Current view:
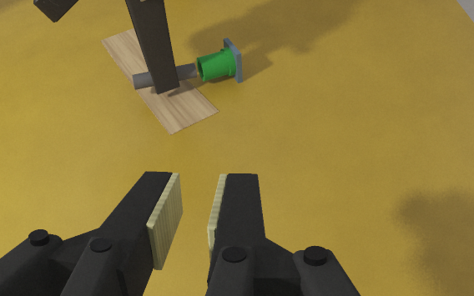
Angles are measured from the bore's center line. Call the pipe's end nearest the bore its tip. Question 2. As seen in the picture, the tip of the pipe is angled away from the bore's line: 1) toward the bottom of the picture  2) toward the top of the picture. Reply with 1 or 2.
1
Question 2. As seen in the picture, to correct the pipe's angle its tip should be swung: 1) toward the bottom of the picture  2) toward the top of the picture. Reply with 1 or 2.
2
